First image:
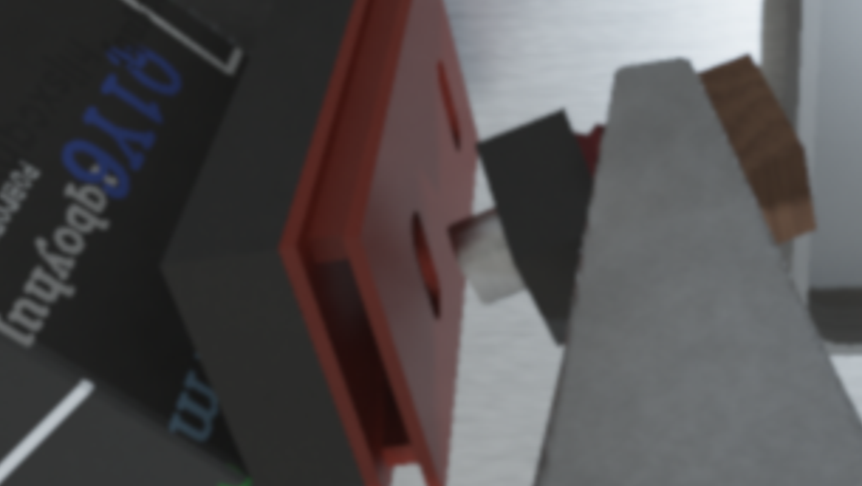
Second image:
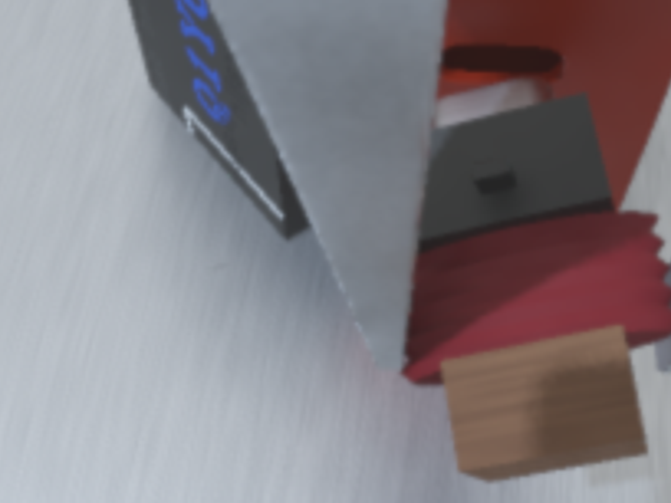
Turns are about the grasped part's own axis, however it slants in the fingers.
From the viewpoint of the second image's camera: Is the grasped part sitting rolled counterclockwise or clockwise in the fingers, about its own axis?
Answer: counterclockwise
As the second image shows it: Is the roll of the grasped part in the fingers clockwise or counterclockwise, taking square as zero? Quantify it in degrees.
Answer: counterclockwise, 19 degrees
